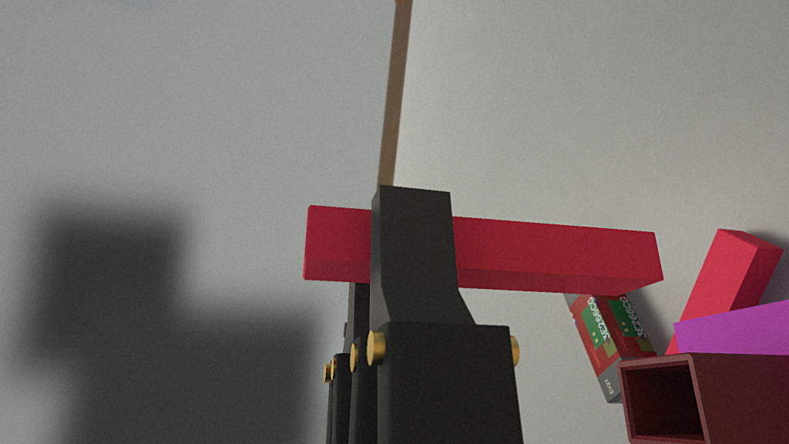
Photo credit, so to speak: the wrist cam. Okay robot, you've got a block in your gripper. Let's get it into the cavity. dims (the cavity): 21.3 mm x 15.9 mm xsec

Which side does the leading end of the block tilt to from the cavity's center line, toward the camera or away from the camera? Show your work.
Leading end at [636, 265]
50 mm back along its center line: [426, 252]
If it were straight, that would be at [429, 249]
The difference has a component of 3.8 px away from the camera
At about 1.59 px/mm, that's 3.8 / 1.59 = 2.4 mm
Its rear end leans asin(2.4 / 50) = 3° that way, so its leading end points toward the camera
Final answer: toward

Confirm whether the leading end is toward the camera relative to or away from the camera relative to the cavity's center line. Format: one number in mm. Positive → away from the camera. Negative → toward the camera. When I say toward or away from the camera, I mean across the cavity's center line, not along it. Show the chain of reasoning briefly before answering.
Leading end at [636, 265], cavity at [658, 401]
Gap along the axis ≈ 11.7 mm
Pushed straight in, it lands at [678, 268]
Its miss has a component of 31.8 px toward the camera
Scale that way ≈ 3.27 px/mm
Offset = 31.8 / 3.27 = 9.7 mm
Final answer: -9.7

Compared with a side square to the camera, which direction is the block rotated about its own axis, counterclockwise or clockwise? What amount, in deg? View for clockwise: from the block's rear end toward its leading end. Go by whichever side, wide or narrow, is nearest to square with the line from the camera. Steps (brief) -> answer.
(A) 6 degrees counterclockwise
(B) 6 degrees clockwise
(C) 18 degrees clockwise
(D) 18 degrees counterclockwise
Across its leading end, its midline runs from [632, 245] to [640, 286]
Square to the camera, that would run from [637, 244] to [635, 287]
So it's rolled about 18° counterclockwise
Final answer: D
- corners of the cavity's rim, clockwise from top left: [622, 370], [685, 364], [701, 440], [633, 435]
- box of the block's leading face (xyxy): [612, 234, 663, 293]
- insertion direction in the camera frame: [0.97, 0.09, 0.22]
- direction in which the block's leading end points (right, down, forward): [0.98, 0.07, 0.18]
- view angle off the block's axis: 53 degrees
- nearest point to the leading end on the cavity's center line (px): [616, 401]
